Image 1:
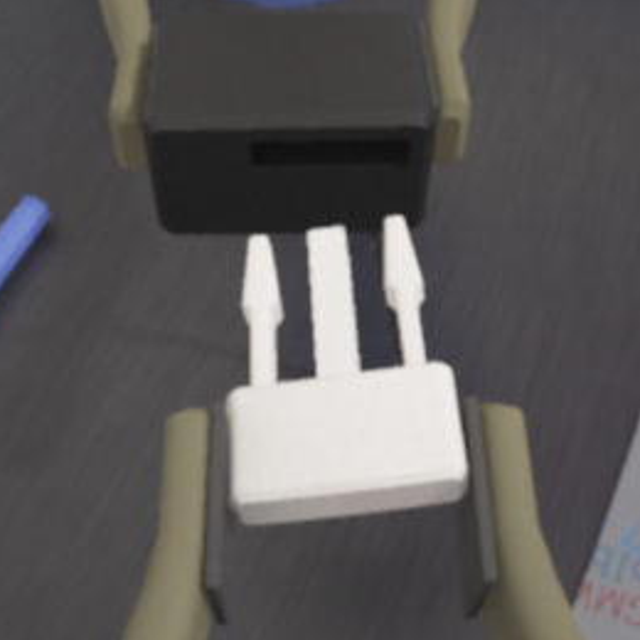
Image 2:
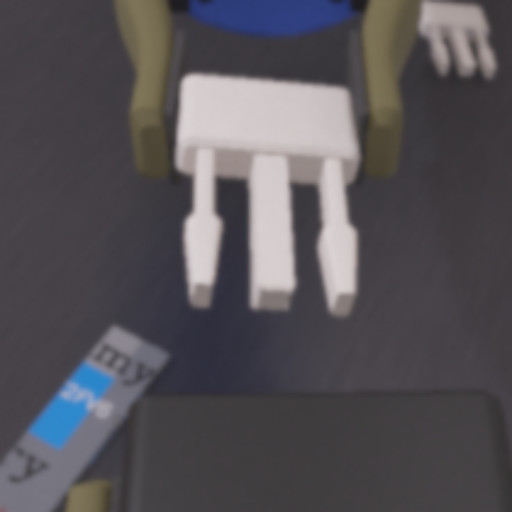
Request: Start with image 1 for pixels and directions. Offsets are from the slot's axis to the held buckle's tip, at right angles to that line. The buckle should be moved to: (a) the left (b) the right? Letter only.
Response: b
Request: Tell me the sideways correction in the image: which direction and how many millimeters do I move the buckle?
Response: Right, 1.2 mm
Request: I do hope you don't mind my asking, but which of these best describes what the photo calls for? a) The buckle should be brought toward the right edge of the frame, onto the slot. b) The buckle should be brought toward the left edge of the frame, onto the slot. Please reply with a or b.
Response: a
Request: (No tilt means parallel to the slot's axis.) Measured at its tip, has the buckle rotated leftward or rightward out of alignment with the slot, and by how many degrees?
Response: Leftward, 2°
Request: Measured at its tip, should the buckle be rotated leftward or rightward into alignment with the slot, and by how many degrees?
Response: Rightward, 2°
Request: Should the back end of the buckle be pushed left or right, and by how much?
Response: Left, 2°
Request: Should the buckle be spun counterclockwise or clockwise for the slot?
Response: Clockwise
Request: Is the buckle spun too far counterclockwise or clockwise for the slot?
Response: Counterclockwise
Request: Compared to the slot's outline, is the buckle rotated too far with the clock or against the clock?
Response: against
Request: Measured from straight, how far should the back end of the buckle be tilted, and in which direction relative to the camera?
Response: 3°, away from the camera
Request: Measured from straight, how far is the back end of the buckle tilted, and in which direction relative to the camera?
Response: 3°, toward the camera
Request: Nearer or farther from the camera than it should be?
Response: nearer
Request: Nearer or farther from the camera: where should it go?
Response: farther
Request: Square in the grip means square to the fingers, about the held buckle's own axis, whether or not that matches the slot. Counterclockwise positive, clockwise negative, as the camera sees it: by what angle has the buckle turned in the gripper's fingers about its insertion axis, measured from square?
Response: 9°
